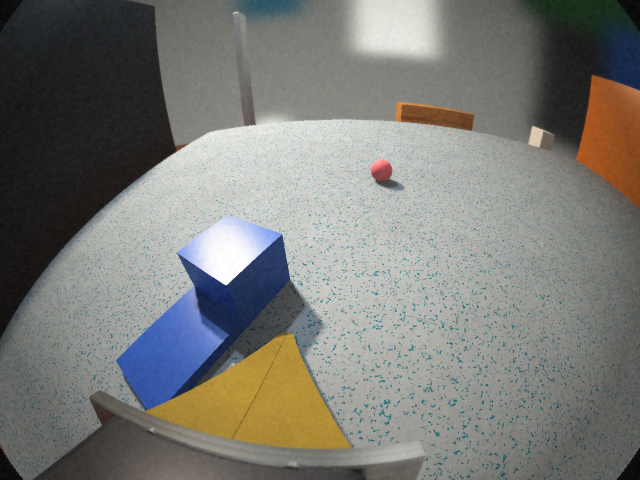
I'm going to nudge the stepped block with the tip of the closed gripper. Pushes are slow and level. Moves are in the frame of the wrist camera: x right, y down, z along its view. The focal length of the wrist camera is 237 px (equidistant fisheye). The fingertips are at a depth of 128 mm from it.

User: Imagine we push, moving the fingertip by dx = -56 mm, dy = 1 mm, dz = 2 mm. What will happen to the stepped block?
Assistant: It slides, and turns clockwise by about 20° (seen from above).

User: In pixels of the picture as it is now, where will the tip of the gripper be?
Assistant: [202, 330]

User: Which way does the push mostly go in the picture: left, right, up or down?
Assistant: left

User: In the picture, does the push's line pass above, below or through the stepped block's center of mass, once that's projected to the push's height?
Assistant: Below it

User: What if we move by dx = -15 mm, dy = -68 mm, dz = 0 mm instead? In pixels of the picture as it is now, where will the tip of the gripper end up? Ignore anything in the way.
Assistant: [259, 218]

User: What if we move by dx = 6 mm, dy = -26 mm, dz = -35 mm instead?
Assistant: [290, 313]

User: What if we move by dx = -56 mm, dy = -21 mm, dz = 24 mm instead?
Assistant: [213, 290]

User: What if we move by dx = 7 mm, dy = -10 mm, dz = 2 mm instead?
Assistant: [299, 320]
